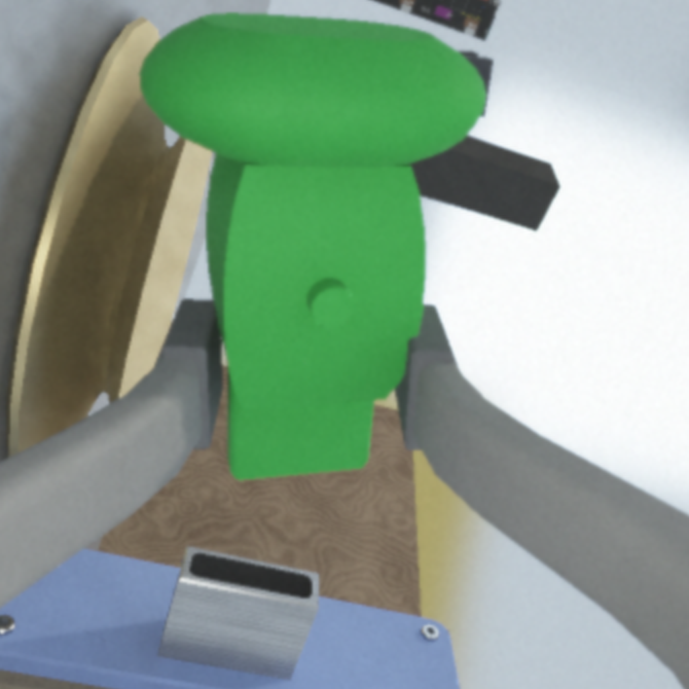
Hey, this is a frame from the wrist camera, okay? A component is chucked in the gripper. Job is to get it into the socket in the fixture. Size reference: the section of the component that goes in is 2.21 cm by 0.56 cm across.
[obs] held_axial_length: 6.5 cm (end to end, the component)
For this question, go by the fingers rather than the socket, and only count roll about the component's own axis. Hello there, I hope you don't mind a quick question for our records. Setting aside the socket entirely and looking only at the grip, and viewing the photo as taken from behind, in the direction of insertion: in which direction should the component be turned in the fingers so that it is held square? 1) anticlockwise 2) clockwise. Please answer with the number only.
2
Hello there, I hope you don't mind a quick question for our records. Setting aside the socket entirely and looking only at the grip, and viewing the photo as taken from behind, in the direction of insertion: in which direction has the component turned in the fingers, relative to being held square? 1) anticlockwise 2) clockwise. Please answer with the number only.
1
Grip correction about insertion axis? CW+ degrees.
+12°
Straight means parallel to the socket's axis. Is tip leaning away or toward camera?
away
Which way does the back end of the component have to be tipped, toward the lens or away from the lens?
Away from the lens
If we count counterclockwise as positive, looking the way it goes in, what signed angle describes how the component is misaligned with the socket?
12°
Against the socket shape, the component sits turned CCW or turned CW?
CCW
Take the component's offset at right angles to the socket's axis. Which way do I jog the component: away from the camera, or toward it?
away
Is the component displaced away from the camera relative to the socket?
No
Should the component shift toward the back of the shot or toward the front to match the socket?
Toward the back
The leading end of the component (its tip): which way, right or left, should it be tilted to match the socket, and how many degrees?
Left, 13°
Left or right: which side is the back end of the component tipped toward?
Left
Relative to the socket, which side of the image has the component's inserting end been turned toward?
Right
